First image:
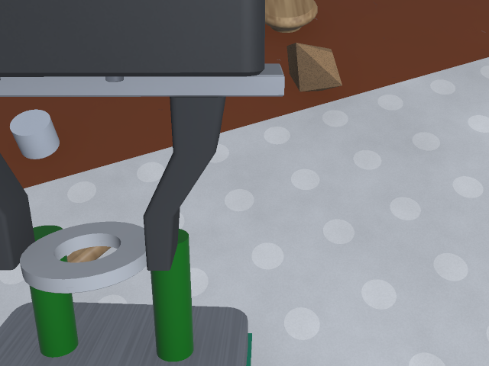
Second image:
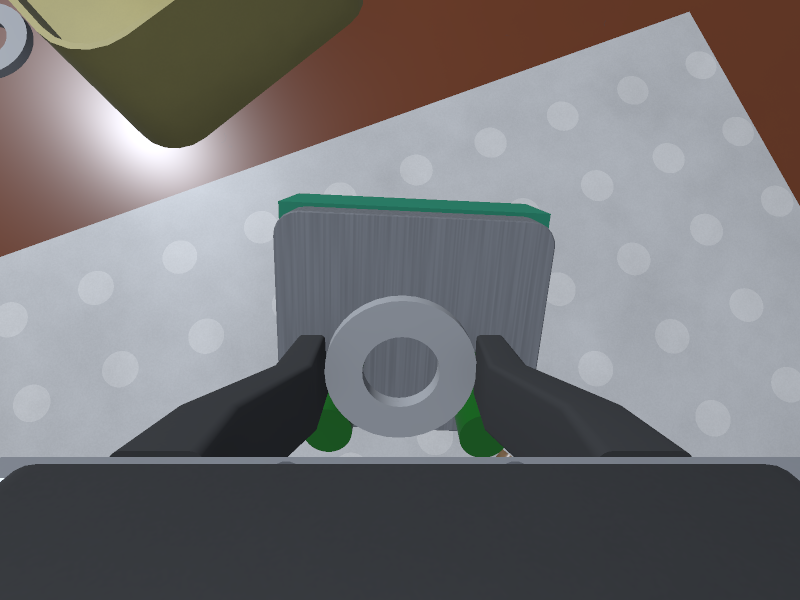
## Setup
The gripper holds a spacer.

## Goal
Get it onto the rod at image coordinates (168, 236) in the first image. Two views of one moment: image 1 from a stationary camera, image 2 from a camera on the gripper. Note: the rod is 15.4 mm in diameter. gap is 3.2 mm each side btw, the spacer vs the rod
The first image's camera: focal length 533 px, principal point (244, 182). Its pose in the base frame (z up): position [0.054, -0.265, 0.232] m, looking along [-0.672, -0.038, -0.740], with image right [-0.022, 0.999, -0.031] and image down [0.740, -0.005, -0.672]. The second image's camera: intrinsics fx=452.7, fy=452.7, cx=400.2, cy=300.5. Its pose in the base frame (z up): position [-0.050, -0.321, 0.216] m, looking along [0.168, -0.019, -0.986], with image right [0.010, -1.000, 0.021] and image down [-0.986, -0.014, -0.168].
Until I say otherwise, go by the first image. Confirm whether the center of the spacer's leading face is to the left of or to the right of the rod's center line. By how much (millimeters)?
left, 28.0 mm

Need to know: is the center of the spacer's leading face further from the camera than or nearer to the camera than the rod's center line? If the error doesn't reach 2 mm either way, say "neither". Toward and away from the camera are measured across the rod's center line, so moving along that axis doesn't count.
nearer

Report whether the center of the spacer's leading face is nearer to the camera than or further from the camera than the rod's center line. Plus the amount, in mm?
nearer, 17.7 mm

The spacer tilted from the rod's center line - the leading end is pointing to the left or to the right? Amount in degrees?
right, 3°
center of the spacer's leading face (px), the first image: (90, 260)
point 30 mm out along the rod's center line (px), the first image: (164, 161)
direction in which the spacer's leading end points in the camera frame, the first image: [0.05, 0.94, 0.33]
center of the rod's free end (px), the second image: (327, 431)
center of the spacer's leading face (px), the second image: (400, 364)
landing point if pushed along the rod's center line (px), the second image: (400, 361)
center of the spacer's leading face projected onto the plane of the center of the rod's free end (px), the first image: (90, 267)
